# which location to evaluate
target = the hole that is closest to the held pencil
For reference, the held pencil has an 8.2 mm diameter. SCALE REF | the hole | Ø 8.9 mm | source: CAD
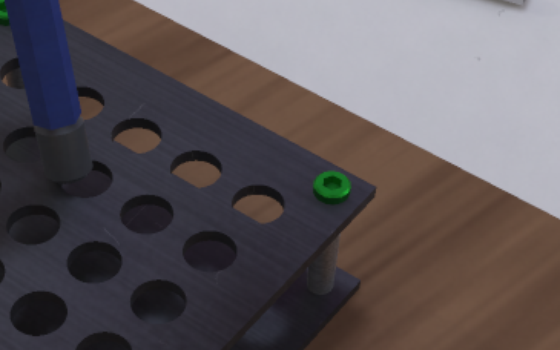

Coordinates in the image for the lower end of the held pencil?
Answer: (70, 174)
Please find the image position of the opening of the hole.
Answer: (86, 178)
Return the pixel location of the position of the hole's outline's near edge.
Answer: (89, 197)
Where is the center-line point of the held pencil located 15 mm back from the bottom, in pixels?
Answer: (51, 89)
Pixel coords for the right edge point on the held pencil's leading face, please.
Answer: (88, 171)
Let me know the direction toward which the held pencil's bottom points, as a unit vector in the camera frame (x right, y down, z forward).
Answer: [0.10, 0.75, 0.65]
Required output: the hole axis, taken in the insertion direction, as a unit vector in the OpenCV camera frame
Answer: [-0.02, 0.54, 0.84]
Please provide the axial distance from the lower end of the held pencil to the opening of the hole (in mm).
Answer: 1
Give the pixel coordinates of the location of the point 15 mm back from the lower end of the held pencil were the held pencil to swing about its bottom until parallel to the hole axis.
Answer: (59, 105)
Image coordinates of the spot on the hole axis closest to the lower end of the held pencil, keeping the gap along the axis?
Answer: (85, 173)
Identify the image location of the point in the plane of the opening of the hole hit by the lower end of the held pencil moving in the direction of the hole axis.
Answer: (70, 179)
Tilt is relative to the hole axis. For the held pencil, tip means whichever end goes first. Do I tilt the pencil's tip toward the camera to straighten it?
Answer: No.
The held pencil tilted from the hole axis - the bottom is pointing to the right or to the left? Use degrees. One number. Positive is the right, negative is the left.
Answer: 4
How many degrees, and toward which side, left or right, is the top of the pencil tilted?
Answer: 4 degrees, left
